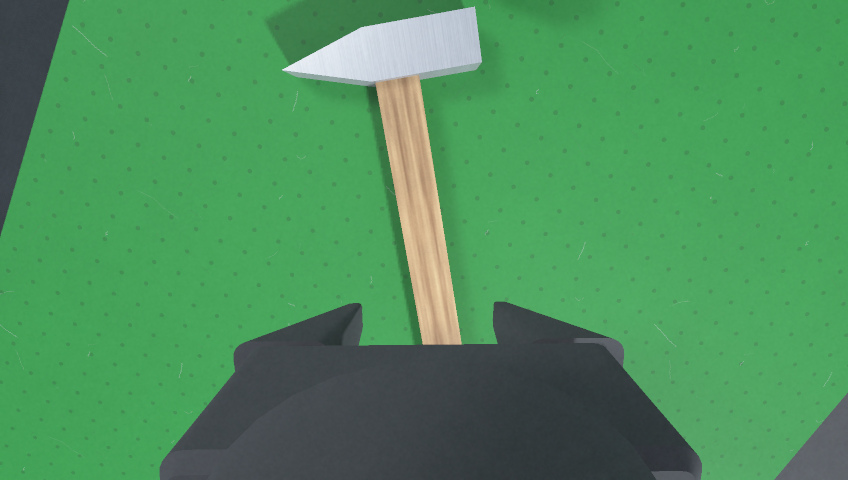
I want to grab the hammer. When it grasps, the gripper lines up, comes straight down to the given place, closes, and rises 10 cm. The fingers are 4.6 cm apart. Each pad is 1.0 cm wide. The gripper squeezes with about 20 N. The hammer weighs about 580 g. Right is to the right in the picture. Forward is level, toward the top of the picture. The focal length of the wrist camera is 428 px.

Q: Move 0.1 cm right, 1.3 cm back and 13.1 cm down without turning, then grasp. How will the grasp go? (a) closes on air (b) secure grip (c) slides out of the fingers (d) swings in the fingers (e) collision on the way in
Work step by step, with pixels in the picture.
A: Open fingertips: (393, 253) and (463, 252)
Their height above the table: 0.5 cm
Way in: clear.
The fingers overlap it by 1.6 cm from their tips.
Width at the pads: 2.6 cm
Once gripped, the pads press on it about 10° from head-on.
Weight: about 580 g
Center of mass: (404, 83), 10.5 cm horizontally from the middle of where it's gripped
That's more twist than the pads can resist.
Answer: d
